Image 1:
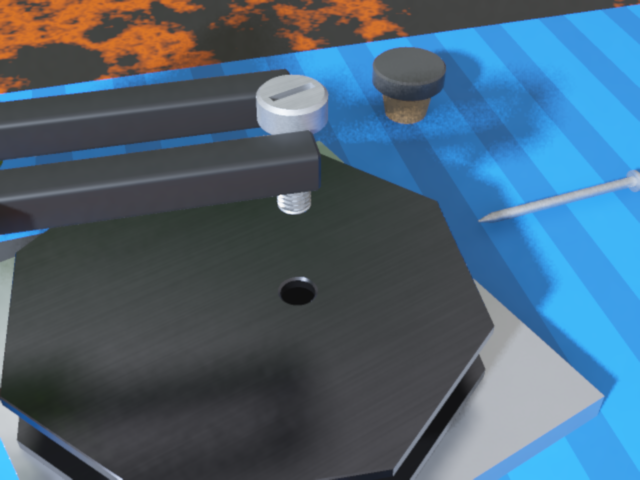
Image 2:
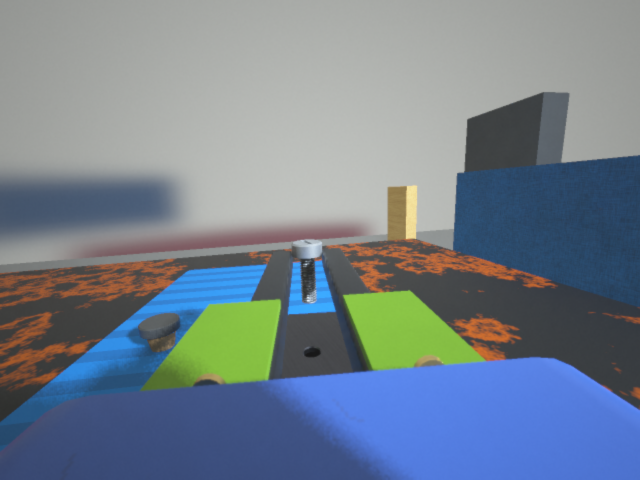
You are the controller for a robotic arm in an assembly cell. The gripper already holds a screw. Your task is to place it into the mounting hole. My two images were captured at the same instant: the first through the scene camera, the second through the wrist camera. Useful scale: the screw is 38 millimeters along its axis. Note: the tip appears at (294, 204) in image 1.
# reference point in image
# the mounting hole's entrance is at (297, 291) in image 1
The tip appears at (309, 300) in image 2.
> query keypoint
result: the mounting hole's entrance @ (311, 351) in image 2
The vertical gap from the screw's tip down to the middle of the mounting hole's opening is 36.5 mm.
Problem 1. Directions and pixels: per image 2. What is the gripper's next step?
It's lined up and straight, so guide it straight in.
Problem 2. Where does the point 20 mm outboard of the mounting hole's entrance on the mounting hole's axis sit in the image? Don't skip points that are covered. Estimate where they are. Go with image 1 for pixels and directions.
(296, 245)
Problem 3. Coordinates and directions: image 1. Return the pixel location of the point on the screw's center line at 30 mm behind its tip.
(292, 118)
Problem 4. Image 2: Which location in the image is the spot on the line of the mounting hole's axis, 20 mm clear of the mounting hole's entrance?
(310, 324)
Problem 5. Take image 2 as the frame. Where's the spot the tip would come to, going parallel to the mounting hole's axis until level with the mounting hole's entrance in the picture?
(311, 352)
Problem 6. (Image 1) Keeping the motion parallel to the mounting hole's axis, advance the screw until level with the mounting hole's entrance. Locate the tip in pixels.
(296, 291)
